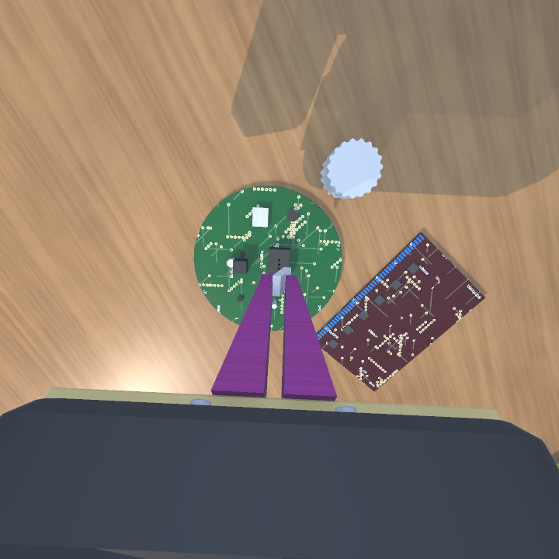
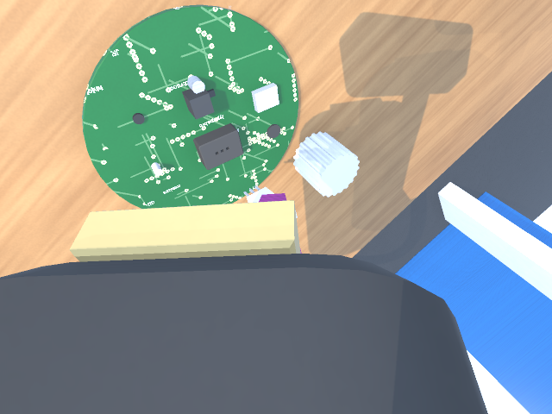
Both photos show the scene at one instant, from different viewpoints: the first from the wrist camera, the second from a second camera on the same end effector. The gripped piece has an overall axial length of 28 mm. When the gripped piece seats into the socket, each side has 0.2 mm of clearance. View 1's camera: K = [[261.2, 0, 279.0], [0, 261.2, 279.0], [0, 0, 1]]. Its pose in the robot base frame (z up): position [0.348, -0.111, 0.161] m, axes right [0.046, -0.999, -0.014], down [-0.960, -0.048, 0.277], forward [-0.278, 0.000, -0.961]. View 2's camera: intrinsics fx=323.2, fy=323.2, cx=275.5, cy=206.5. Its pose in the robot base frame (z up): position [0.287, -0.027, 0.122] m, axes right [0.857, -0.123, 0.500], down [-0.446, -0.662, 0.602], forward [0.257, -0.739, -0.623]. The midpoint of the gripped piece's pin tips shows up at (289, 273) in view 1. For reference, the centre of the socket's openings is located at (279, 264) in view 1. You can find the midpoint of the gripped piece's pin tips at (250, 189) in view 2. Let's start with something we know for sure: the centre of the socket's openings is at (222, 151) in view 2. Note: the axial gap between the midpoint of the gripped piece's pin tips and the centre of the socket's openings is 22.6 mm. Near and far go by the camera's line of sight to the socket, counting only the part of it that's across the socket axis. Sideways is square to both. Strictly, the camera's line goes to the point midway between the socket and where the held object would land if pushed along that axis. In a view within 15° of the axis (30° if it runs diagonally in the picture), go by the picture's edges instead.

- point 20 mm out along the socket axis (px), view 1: (278, 273)
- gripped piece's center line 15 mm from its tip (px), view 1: (283, 279)
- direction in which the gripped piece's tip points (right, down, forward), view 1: [0.24, -0.21, 0.95]
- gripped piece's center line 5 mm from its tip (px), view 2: (255, 194)
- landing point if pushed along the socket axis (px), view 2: (227, 160)
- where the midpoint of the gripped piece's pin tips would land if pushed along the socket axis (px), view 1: (288, 263)

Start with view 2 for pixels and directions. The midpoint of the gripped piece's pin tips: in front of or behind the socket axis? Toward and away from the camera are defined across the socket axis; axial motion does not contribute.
behind

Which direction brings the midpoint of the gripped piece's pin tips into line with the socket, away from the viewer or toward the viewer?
toward

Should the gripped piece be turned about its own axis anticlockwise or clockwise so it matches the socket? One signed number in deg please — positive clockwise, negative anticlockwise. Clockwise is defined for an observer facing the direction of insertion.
0.0

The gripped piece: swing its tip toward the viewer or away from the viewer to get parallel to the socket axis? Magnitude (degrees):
11.7° toward

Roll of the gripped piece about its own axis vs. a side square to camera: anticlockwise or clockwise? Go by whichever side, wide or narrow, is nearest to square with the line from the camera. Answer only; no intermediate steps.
clockwise

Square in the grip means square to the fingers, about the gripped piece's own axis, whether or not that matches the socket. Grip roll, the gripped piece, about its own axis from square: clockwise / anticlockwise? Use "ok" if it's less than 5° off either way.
ok
